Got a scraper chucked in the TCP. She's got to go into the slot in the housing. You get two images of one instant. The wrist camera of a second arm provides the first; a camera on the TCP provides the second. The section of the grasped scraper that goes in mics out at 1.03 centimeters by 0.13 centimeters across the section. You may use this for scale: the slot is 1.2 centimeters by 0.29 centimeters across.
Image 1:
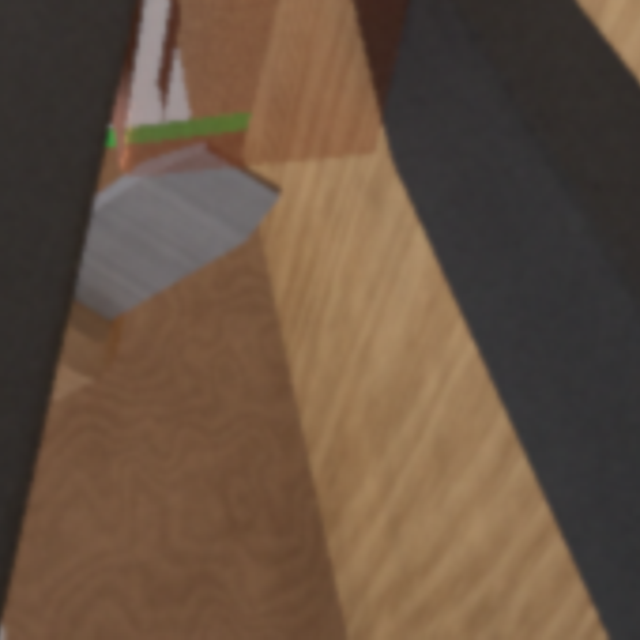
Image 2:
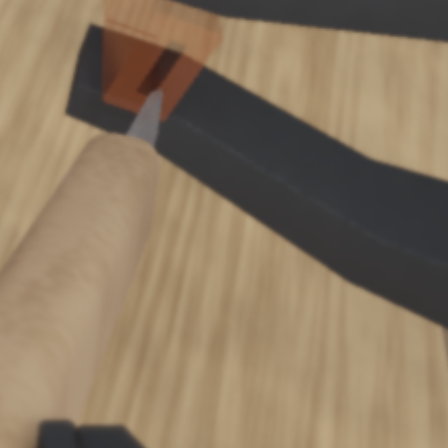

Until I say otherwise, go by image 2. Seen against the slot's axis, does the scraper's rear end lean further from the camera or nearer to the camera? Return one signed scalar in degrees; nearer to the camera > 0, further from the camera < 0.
27
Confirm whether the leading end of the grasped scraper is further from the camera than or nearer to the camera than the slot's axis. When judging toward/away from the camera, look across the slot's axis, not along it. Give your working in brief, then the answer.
Image 2: tip at (158, 111), slot at (161, 69)
Image 1: tip at (243, 168), slot at (233, 94)
Let g be the gap along the axis, d the offset away from image 2's camera, and s the offset to the right in image 2
s ≈ -0.8 mm
In image 2 it looks 6.4 mm out along the axis: 0.65 g + 0.76 d = 6.4
In image 1 it looks 1.9 mm across the axis (right is positive): 1.0 d - 0.07 s = 1.9
Solving: g = 7.7 mm, d = 1.8 mm
=> Further
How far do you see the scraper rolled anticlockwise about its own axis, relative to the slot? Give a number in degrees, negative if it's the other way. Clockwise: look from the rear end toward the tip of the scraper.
21
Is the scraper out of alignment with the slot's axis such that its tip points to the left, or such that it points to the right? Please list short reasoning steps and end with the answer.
Tip at (158, 111)
50 mm back along its center line: (90, 241)
If it were straight, that would be at (175, 405)
The difference has a component of 71.1 px to the left
At about 9.05 px/mm, that's 71.1 / 9.05 = 7.9 mm
Its rear end leans asin(7.9 / 50) = 9° that way, so its tip points to the right
=> Right
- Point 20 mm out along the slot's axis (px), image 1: (199, 280)
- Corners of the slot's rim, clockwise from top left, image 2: (170, 39), (187, 46), (152, 97), (135, 92)
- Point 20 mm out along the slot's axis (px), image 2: (166, 160)
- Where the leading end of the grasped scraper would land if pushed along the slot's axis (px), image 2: (156, 78)
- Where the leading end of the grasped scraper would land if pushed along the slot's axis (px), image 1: (257, 94)
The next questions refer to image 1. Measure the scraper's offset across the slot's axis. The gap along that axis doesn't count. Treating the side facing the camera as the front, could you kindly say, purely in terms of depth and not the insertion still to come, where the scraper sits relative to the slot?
Behind it
